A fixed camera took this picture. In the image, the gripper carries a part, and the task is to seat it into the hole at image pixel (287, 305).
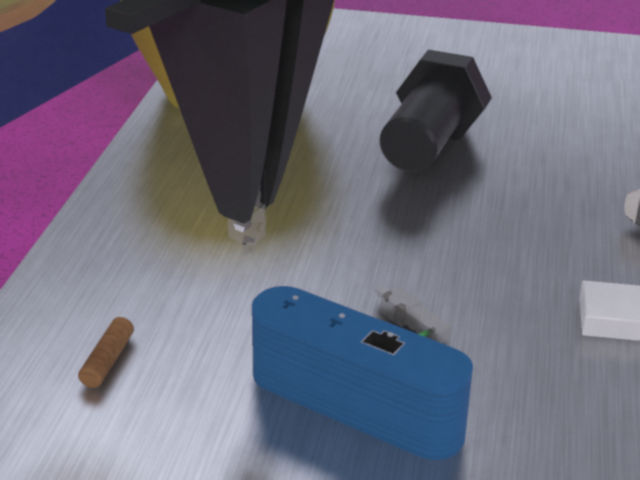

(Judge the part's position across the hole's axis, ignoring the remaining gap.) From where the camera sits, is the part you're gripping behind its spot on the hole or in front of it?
Behind

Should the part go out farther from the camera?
No

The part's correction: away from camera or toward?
Toward the camera.

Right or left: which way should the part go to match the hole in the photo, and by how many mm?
Right, 14.2 mm

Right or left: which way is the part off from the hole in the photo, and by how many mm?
Left, 14.2 mm

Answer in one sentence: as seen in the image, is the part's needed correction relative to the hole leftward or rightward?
Its needed correction is rightward.
